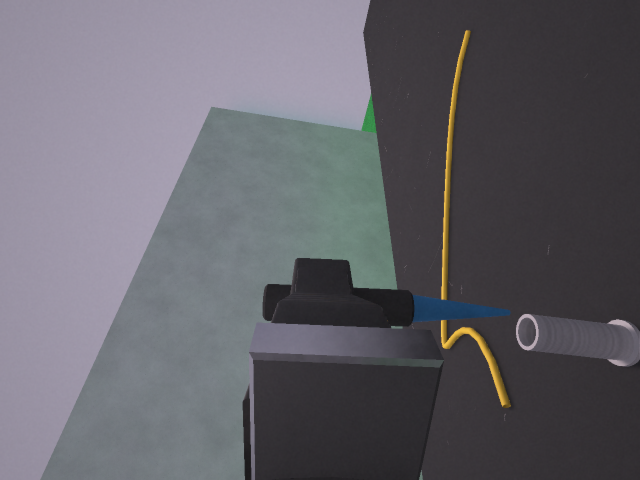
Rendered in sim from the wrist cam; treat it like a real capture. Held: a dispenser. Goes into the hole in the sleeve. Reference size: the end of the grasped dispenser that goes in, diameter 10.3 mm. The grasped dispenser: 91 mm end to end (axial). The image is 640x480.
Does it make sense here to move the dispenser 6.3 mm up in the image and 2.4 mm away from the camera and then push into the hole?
Not yet. That move goes the wrong way. Swing the dispenser's tail end 4 deg up in the image and 5 deg towards the camera, pivoting on its tip. Shift the dispenser 6.3 mm down in the image and 2.4 mm away from the camera. Then push it straight in.
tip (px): (509, 312)
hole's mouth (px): (526, 331)
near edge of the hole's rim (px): (536, 333)
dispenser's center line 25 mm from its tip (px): (442, 309)
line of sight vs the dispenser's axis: 63 deg
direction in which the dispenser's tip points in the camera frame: [1.00, 0.05, 0.02]
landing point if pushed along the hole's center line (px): (531, 315)
